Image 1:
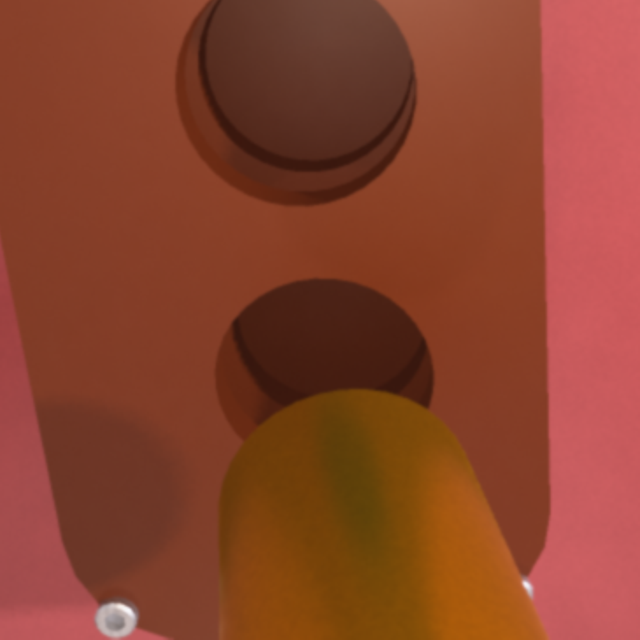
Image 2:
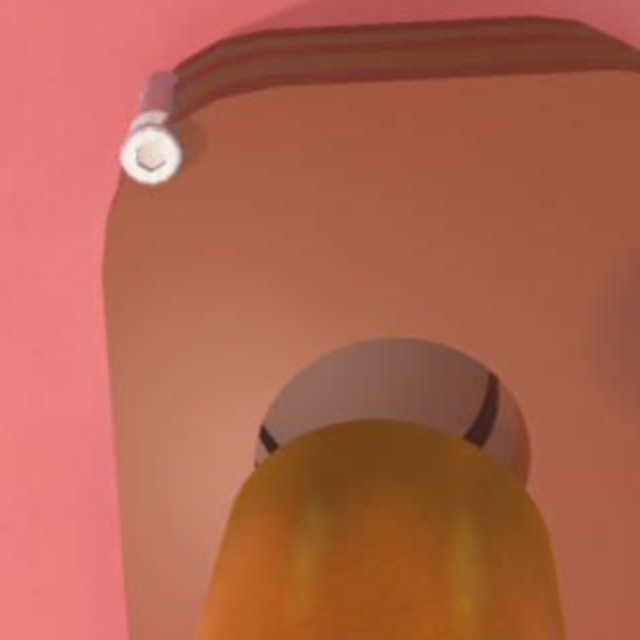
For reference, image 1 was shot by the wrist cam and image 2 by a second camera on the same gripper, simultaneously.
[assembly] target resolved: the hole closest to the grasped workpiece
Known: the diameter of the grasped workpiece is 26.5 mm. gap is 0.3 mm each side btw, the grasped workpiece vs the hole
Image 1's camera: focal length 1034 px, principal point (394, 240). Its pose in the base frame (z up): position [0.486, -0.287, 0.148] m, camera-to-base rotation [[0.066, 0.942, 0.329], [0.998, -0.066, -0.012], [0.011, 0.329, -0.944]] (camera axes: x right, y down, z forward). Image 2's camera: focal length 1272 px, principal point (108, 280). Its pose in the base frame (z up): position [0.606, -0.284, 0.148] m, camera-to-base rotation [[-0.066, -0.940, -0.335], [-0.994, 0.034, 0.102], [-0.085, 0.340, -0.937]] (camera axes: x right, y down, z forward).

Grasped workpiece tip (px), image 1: (348, 505)
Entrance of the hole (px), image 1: (324, 380)
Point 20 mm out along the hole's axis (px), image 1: (314, 466)
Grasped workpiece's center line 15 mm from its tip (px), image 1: (368, 596)
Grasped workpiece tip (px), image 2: (384, 564)
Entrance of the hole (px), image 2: (391, 462)
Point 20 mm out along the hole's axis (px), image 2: (420, 574)
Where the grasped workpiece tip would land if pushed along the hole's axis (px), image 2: (356, 436)
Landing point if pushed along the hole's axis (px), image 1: (353, 400)

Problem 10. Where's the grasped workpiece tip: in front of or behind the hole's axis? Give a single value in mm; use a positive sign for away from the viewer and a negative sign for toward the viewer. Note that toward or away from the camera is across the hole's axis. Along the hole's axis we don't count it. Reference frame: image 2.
-3.6

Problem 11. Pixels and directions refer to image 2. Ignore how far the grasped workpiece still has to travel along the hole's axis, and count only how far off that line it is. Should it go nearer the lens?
No

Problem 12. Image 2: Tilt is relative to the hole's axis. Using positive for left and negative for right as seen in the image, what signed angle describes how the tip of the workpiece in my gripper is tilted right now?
-9°

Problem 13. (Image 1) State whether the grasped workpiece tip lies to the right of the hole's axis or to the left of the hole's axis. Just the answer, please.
Right

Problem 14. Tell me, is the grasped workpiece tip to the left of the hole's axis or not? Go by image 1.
No
